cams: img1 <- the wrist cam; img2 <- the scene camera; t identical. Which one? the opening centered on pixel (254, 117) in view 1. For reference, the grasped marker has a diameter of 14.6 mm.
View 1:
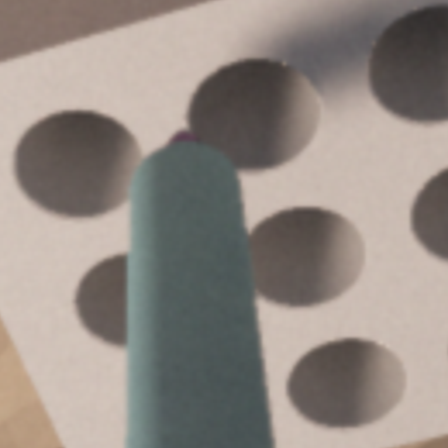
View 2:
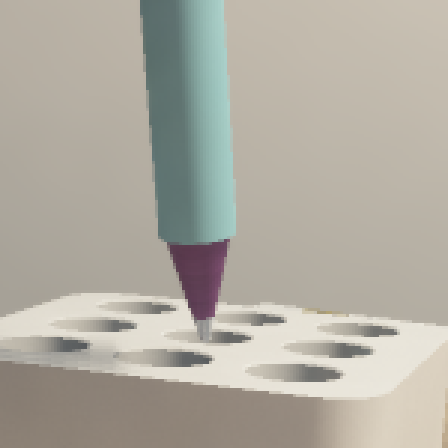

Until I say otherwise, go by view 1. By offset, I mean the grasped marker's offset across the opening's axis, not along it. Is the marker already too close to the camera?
Yes
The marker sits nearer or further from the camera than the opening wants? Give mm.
Nearer, 1.4 mm.
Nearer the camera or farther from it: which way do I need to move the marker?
Farther from it.
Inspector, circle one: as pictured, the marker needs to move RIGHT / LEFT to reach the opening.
Right
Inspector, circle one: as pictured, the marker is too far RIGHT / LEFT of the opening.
Left
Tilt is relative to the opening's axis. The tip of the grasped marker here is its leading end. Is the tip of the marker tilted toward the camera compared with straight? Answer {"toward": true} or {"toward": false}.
{"toward": false}
